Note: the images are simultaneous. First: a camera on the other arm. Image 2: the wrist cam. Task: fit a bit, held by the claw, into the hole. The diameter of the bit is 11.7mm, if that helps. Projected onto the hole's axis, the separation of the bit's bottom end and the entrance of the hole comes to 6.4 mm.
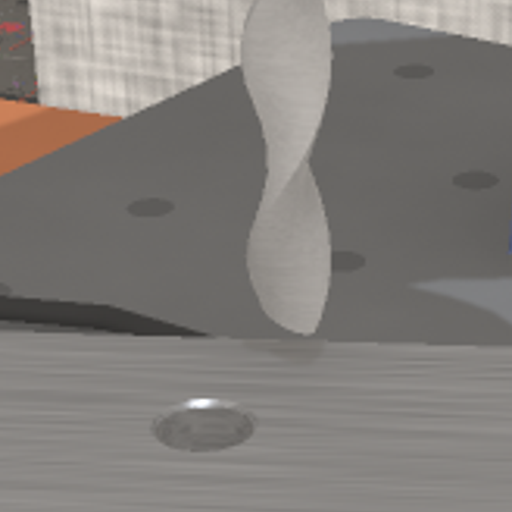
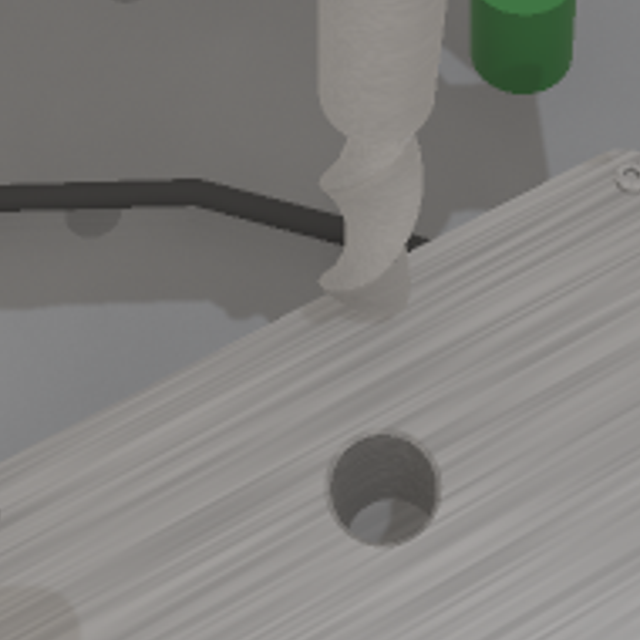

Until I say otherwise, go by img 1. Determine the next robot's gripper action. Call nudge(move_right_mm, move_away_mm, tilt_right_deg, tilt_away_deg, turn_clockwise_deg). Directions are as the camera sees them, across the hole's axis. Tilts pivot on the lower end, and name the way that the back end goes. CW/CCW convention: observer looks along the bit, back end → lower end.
nudge(-12.4, -18.8, -1, 7, 0)
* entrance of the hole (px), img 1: (204, 425)
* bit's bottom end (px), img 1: (289, 314)
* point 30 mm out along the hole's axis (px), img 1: (190, 212)
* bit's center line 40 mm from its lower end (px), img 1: (285, 42)
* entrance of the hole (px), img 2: (383, 485)
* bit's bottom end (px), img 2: (363, 291)
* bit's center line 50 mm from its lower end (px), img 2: (375, 109)
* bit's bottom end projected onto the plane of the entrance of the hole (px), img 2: (367, 313)
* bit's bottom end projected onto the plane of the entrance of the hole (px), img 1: (290, 356)
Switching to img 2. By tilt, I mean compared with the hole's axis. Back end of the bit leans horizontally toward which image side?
Right
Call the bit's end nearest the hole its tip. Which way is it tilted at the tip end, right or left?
left
